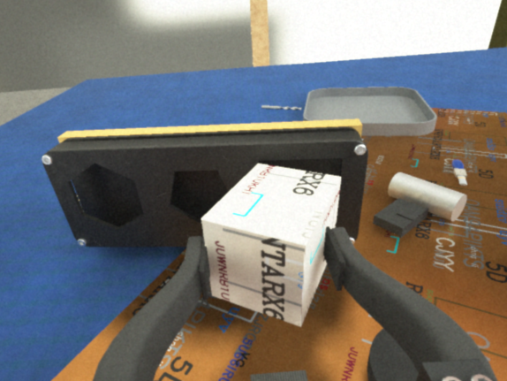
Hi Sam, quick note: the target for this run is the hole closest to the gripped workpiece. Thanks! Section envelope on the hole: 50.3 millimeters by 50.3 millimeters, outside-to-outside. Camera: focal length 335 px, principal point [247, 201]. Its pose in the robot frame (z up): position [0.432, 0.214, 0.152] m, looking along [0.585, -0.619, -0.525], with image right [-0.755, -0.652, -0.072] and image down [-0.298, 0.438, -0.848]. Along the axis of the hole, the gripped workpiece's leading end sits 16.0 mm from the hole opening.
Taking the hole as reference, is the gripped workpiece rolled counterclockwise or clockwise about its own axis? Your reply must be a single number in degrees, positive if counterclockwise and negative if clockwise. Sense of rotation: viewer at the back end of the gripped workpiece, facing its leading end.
-1
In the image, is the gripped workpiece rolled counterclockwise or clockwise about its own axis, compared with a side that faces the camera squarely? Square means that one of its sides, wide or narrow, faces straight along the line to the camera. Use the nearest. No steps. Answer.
counterclockwise
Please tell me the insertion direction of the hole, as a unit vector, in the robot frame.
[0.59, -0.81, 0.00]
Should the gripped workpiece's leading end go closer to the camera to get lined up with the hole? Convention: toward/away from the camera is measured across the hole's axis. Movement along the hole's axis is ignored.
no
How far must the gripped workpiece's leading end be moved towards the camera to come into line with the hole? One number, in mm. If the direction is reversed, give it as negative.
-2
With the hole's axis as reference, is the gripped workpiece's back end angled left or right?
left
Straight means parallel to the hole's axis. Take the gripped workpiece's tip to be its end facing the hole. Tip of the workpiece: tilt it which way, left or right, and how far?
21° to the left
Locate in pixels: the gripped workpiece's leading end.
[296, 206]
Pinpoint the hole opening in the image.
[299, 194]
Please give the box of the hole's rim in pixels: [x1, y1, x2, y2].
[258, 158, 342, 226]
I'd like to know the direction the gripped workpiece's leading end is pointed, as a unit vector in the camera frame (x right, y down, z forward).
[0.43, -0.48, 0.76]
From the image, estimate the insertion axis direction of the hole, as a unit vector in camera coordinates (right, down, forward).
[0.08, -0.53, 0.84]
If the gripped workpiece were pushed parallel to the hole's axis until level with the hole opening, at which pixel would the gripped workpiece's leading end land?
[295, 192]
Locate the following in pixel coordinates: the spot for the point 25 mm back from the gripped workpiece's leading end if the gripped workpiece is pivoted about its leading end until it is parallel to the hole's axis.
[298, 231]
